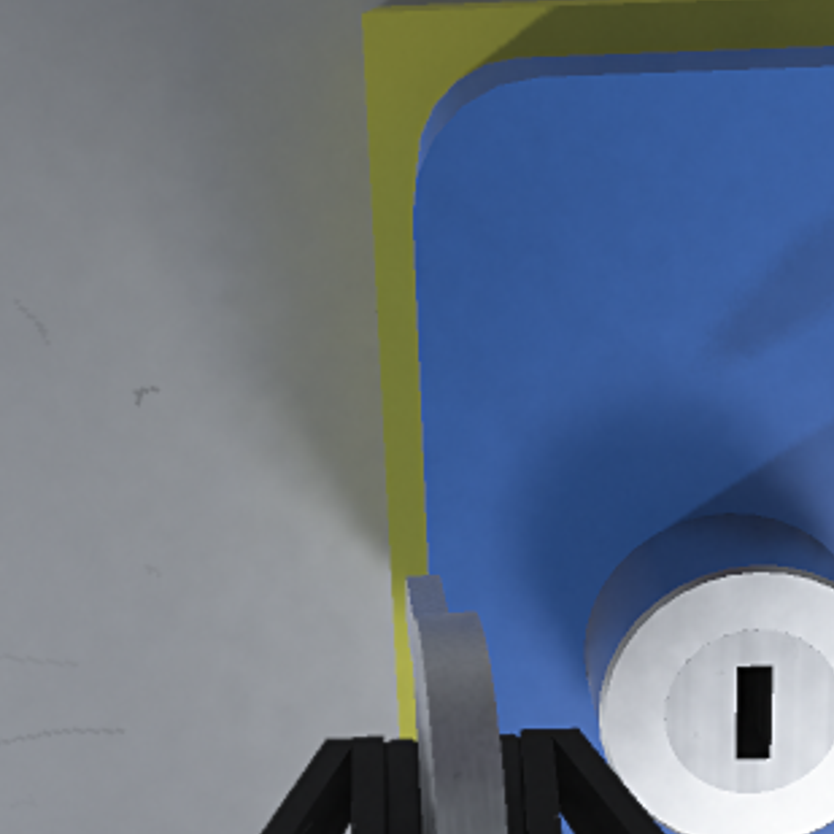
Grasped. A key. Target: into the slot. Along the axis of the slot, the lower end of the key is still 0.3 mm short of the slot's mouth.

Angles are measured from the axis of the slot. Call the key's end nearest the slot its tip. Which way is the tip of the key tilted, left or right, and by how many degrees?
Left, 4 degrees
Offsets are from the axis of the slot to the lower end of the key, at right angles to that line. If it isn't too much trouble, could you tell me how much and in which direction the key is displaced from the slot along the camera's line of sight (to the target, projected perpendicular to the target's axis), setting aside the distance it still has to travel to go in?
14 mm toward the camera
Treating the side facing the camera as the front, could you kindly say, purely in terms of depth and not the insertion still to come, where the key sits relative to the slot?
In front of it
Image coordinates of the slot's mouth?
x=753, y=712
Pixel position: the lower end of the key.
x=422, y=609
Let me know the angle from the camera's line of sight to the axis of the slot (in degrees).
27°
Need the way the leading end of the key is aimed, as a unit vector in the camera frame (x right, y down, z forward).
[-0.09, -0.29, 0.95]
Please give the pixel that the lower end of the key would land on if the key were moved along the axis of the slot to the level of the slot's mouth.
x=422, y=608
